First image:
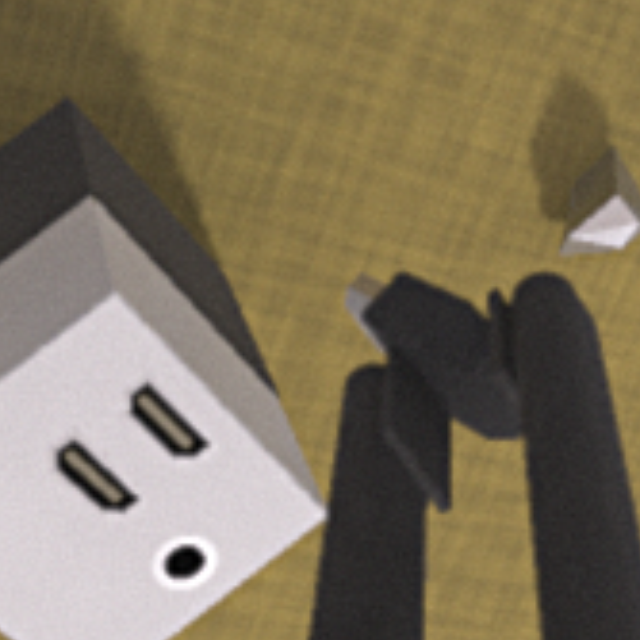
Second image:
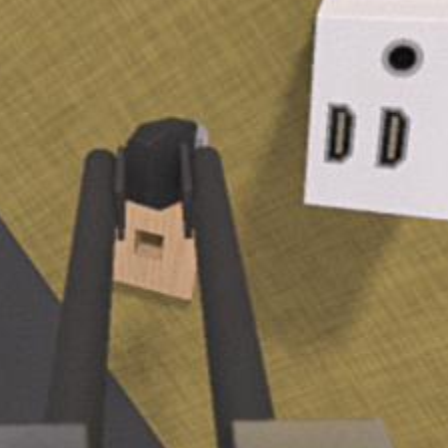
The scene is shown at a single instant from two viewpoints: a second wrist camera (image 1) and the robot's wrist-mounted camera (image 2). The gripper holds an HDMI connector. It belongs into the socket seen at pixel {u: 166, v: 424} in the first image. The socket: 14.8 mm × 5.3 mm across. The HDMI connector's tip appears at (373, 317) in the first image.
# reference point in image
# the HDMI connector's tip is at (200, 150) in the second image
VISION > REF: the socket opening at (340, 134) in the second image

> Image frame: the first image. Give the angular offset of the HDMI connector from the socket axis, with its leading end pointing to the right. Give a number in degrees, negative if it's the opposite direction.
-19
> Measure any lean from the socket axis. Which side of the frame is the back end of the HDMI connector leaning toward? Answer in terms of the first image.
Right
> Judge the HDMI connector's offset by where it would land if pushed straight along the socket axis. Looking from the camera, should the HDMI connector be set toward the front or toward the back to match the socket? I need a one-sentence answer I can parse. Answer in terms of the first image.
It should be set toward the back.
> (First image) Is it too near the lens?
Yes
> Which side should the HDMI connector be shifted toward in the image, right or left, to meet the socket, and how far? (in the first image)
Left, 32.1 mm
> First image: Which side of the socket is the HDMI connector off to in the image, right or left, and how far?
Right, 32.1 mm
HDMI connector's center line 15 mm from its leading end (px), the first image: (442, 353)
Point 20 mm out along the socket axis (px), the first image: (186, 499)
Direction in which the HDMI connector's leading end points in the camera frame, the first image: [-0.62, -0.28, 0.73]
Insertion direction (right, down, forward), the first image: [-0.33, -0.39, 0.86]
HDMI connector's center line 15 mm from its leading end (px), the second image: (168, 161)
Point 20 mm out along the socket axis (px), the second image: (337, 162)
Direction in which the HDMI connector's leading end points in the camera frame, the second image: [0.58, -0.15, 0.80]
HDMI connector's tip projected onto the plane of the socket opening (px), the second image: (213, 130)
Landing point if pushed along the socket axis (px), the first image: (343, 271)
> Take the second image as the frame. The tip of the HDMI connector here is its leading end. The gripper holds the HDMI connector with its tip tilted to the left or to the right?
The tip is tilted to the right.
